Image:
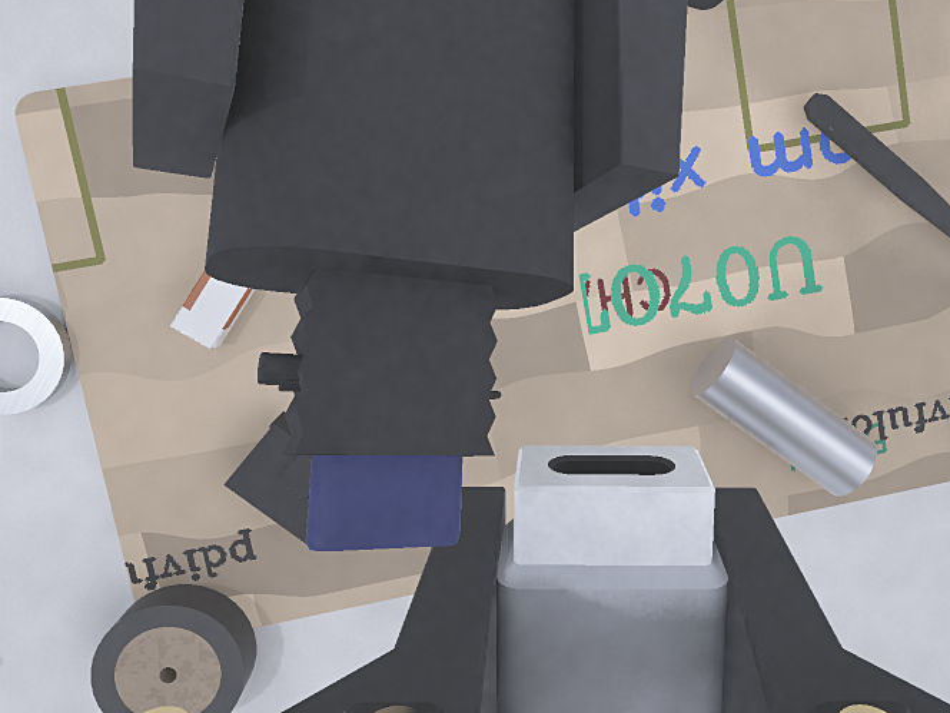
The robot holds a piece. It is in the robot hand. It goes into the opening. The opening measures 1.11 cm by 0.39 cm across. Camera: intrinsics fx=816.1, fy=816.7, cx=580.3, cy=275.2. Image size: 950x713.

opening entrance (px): (611, 464)
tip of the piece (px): (385, 546)
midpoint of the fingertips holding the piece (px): (410, 171)
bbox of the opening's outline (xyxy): [552, 456, 671, 473]
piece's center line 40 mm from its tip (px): (411, 28)
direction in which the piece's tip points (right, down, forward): [0.00, 0.97, -0.23]
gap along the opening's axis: 2 mm
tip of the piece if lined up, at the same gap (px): (612, 448)
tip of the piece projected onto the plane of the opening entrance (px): (385, 567)
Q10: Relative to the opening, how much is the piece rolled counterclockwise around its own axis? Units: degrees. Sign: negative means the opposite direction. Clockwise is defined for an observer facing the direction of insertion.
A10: +27
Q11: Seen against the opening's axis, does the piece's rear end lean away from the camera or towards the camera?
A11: away
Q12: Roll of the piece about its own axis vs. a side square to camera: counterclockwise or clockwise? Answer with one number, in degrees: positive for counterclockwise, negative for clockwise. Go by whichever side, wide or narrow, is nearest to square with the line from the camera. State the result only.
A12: +15
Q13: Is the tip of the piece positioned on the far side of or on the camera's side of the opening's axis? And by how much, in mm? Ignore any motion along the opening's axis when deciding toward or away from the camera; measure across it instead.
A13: camera's side, 18 mm
